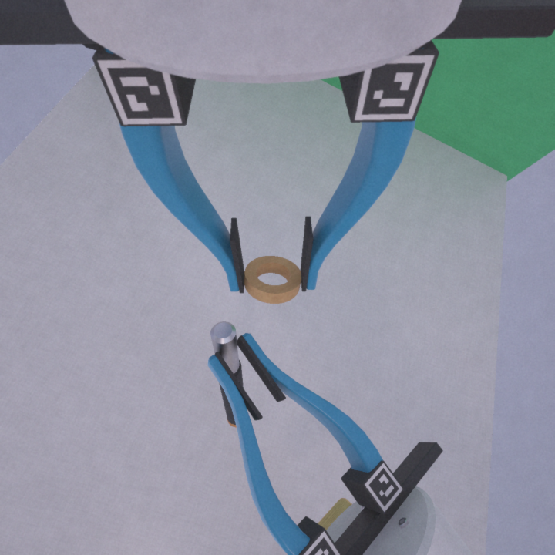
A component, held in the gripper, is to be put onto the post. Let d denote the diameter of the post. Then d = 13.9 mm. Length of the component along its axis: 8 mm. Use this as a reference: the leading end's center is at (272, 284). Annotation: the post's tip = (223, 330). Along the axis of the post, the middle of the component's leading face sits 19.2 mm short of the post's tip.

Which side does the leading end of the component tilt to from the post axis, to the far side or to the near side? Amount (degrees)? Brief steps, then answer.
If it were straight, the component would be seen about 39° from end-on
It's seen about 47° from end-on
Its tail end leans 47 - 39 = 8° to the far side, so its leading end points to the near side
=> 8° to the near side
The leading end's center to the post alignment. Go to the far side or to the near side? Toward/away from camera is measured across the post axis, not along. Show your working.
Leading end at (272, 284), post at (223, 330)
Gap along the axis ≈ 19.2 mm
Pushed straight on, it lands at (271, 304)
Its miss has a component of 23.0 px to the far side
Scale that way ≈ 1.5 px/mm
Offset = 23.0 / 1.5 = 15.3 mm
=> near side
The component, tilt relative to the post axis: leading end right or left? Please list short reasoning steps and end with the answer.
Leading end at (272, 284)
10 mm back along its center line: (273, 269)
If it were straight, that would be at (272, 271)
The difference has a component of 1.4 px right
At about 1.93 px/mm, that's 1.4 / 1.93 = 0.7 mm
Its tail end leans asin(0.7 / 10) = 4° that way, so its leading end points left
=> left
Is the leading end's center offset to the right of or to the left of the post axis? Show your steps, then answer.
Leading end at (272, 284), post at (223, 330)
Gap along the axis ≈ 19.2 mm
Pushed straight on, it lands at (271, 304)
Its miss has a component of 49.1 px right
Scale that way ≈ 1.79 px/mm
Offset = 49.1 / 1.79 = 27.4 mm
=> right
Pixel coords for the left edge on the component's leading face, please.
(244, 283)
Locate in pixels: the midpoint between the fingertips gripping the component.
(272, 282)
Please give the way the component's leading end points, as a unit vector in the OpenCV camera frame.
[-0.10, 0.74, 0.66]
